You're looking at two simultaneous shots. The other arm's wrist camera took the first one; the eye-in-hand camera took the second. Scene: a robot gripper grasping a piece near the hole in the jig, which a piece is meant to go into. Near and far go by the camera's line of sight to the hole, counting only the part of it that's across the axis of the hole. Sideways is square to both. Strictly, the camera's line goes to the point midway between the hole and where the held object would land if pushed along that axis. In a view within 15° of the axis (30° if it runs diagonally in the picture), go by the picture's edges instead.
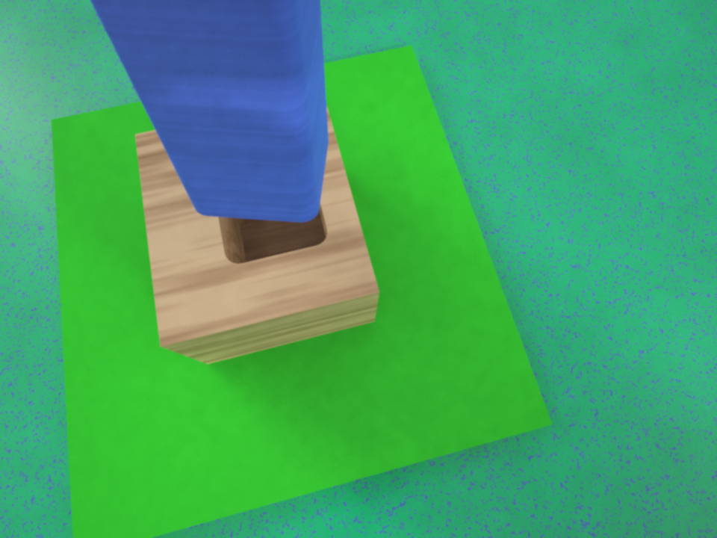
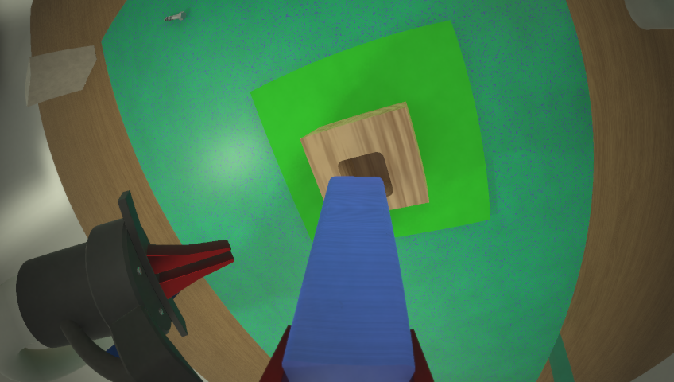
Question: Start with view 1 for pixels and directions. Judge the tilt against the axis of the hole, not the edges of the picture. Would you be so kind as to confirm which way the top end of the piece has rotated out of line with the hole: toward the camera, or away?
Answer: Away

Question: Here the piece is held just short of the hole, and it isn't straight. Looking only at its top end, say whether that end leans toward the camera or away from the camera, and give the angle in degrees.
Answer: Away from the camera, 9°

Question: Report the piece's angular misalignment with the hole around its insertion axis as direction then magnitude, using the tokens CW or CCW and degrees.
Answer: CW 19

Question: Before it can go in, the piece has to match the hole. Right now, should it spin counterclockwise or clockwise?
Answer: counterclockwise

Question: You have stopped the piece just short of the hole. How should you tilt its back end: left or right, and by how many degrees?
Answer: Left, 5°

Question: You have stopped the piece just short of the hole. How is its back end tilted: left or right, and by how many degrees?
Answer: Right, 5°

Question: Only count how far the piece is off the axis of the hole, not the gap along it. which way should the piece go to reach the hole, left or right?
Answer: left

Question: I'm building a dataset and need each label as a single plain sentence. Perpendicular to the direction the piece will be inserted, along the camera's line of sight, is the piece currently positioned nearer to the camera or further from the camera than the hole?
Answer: It is positioned nearer to the camera.

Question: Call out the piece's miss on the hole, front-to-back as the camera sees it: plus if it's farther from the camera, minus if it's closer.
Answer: -3 mm
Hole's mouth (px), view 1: (269, 208)
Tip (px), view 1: (264, 170)
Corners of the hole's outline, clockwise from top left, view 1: (211, 175), (307, 154), (330, 242), (227, 266)
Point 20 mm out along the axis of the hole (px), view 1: (256, 177)
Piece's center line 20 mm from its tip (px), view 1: (250, 112)
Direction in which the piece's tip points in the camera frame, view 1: [-0.01, 0.48, 0.87]
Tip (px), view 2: (355, 201)
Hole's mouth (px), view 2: (365, 178)
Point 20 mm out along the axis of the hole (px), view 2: (360, 190)
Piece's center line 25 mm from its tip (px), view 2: (355, 223)
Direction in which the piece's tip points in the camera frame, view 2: [0.08, -0.43, 0.90]
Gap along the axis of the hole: 27 mm
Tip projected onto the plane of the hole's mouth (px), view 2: (363, 183)
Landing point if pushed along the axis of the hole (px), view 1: (280, 213)
